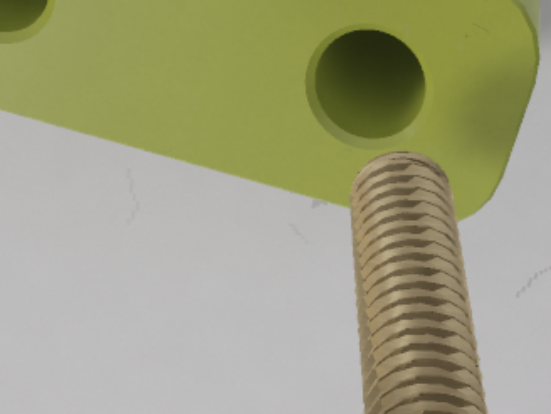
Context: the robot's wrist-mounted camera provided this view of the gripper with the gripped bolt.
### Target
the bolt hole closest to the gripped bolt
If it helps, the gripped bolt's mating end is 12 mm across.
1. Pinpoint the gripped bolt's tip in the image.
(400, 192)

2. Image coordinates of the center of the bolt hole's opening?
(369, 89)

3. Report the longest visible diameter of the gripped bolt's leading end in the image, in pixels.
100

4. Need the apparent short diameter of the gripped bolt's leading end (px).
84

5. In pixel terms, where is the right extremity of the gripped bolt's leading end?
(448, 199)

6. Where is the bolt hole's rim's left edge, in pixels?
(314, 75)

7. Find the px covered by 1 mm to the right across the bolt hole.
8.4

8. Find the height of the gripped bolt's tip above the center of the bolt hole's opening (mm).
12.8

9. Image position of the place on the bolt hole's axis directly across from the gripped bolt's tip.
(357, 137)

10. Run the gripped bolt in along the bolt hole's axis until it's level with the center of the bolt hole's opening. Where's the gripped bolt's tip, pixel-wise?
(409, 142)

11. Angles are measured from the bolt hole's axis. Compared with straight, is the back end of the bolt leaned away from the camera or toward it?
Away from the camera

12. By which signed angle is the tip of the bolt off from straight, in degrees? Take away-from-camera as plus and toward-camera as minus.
-5°

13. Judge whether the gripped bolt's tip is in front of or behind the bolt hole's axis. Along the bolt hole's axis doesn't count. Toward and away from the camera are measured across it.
Behind

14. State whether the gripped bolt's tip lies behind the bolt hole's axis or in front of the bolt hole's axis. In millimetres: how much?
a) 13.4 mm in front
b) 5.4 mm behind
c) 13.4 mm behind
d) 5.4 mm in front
b

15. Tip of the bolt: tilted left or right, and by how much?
Left by 10°
